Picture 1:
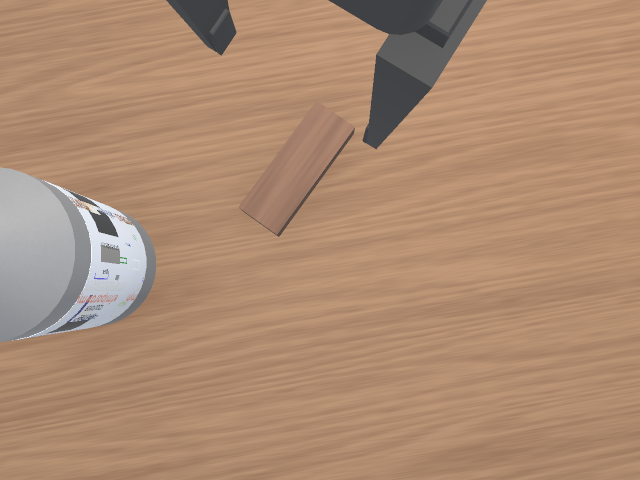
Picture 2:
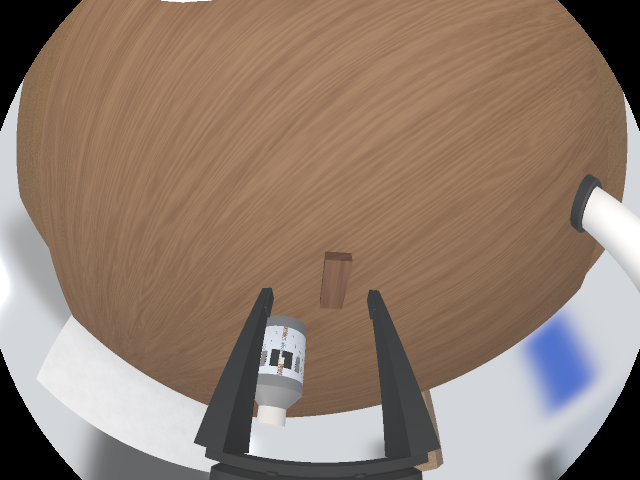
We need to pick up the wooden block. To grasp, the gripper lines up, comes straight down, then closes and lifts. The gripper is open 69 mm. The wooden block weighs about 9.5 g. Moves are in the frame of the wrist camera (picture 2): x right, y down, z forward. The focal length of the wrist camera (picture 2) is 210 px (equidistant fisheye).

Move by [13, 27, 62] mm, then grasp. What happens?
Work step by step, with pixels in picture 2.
Open fingertips: [299, 303] and [365, 303]
Their height above the table: 4 mm
Way in: clear.
The fingers overlap it by 7 mm from their tips.
Width at the pads: 21 mm
Once gripped, the pads press on it head-on.
Weight: about 9.5 g
Center of mass: [334, 283], 30 mm horizontally from the middle of where it's gripped
The pads can hold that.
Answer: It's held firmly, and lifts cleanly.
